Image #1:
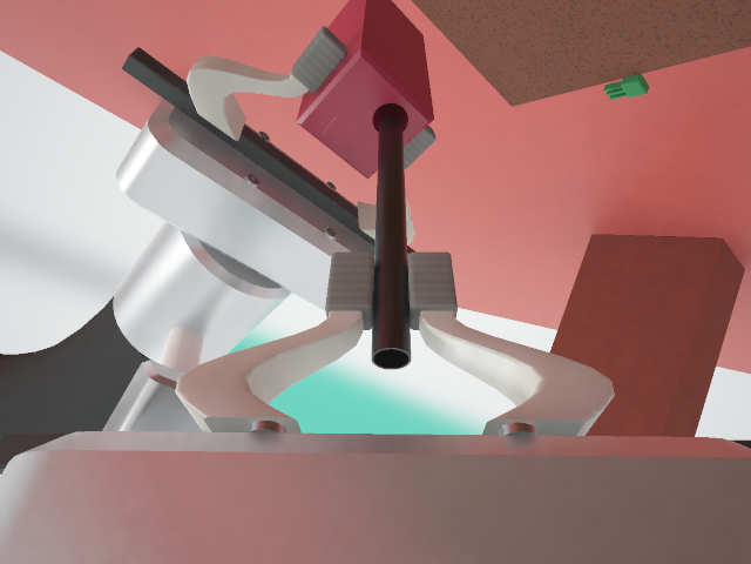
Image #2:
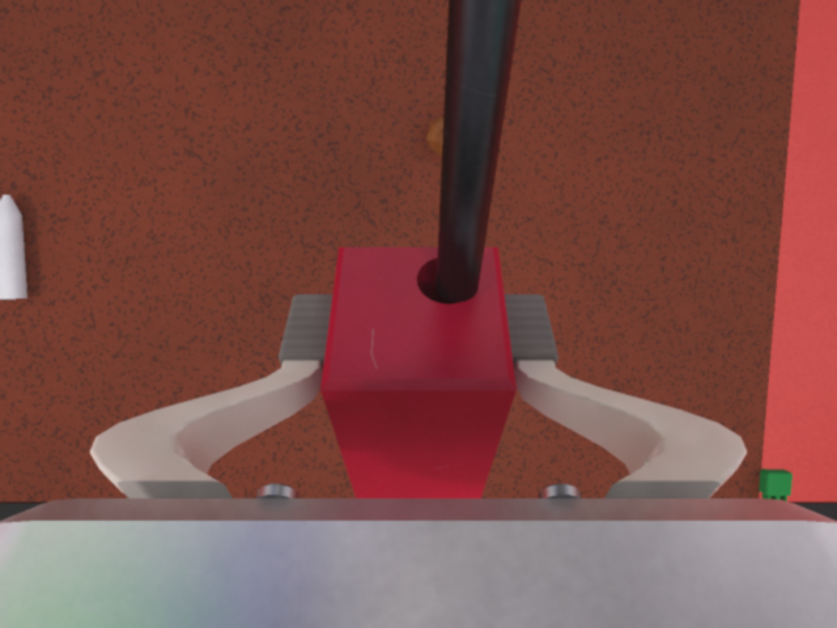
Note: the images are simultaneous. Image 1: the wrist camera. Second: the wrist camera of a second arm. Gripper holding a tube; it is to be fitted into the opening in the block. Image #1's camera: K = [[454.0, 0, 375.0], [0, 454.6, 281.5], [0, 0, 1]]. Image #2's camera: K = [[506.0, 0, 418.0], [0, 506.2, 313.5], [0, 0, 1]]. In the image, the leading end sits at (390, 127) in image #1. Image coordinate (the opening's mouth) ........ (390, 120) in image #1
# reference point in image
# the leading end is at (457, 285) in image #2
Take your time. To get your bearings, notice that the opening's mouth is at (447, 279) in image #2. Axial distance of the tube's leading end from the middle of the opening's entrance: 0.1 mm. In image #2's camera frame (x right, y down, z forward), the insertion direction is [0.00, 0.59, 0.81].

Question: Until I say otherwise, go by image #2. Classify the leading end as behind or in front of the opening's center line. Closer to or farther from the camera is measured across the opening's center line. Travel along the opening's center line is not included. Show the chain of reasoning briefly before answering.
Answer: Image #2: leading end at (457, 285), opening at (447, 279)
Image #1: leading end at (390, 127), opening at (390, 120)
Let g be the gap along the axis, d the offset away from image #2's camera, and s the offset to the right in image #2
s ≈ 1.9 mm
In image #2 it looks -1.0 mm out along the axis: 0.65 g + 0.76 d - 0.01 s = -1.0
In image #1 it looks 2.1 mm out along the axis: 0.47 g - 0.56 d + 0.68 s = 2.1
Solving: g = 0.1 mm, d = -1.4 mm
Answer: In front

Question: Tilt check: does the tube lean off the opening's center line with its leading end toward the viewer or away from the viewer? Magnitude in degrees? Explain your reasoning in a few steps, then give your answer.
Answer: If it were straight, the tube would be seen about 40° from end-on
It's seen about 40° from end-on
Its rear end leans 40 - 40 = 0°
Answer: 0°
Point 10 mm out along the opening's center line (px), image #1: (390, 136)
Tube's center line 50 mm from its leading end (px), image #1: (391, 227)
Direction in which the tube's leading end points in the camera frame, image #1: [0.02, -0.74, 0.67]
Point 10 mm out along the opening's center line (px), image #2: (450, 242)
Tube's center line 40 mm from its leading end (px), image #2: (477, 79)
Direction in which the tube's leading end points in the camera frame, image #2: [0.00, 0.59, 0.81]
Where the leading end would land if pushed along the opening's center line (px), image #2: (457, 286)
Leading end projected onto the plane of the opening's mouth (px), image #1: (390, 127)

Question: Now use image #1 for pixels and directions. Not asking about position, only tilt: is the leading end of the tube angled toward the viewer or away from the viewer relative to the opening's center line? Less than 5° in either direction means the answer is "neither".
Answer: neither

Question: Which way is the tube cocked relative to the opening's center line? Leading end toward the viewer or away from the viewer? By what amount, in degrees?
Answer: 0°
